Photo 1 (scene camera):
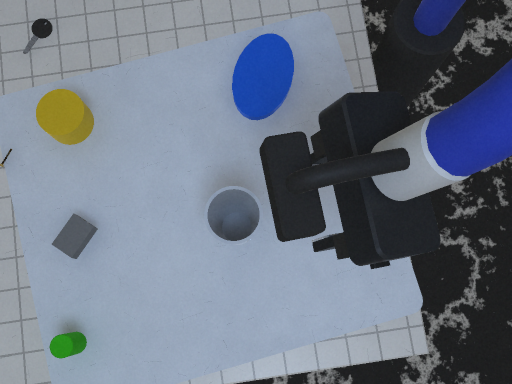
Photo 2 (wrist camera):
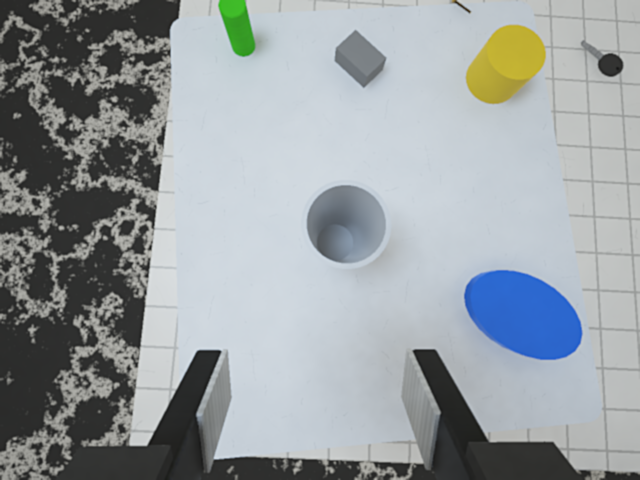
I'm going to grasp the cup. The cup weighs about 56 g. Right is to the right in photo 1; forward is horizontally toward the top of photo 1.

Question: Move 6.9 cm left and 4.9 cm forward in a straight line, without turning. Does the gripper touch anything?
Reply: No.
